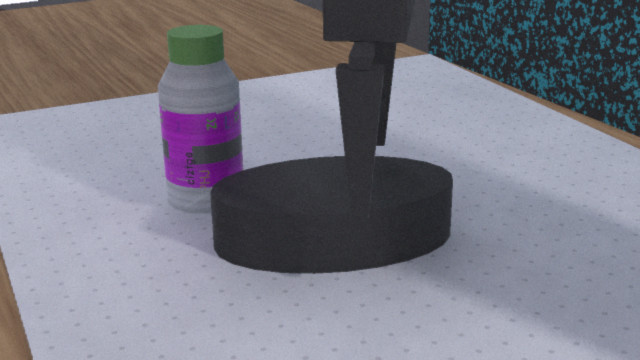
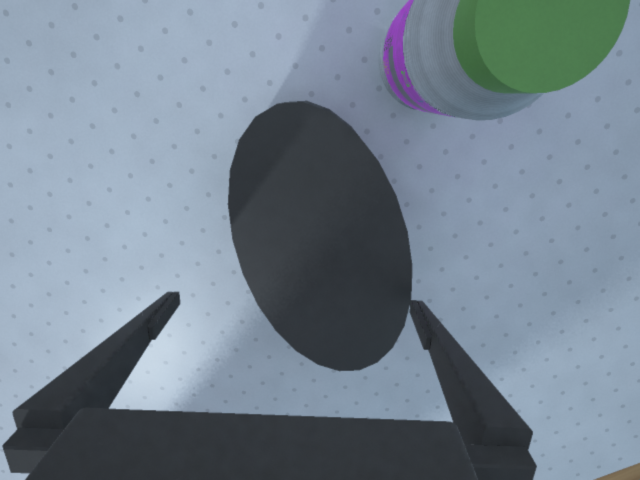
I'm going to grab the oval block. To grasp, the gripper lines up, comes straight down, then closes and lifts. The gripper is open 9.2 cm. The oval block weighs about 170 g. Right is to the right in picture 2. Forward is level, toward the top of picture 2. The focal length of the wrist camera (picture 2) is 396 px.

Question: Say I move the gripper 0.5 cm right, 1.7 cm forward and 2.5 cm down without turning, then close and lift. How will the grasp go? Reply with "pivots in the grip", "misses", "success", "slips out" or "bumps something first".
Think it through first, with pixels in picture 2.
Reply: Open fingertips: [205, 236] and [412, 243]
Their height above the table: 1.1 cm
Way in: clear.
The fingers overlap it by 1.9 cm from their tips.
Width at the pads: 7.0 cm
Once gripped, the pads press on it about 10° from head-on.
Weight: about 170 g
Center of mass: [323, 240], 0.2 cm horizontally from the middle of where it's gripped
The pads can hold that.
Answer: success
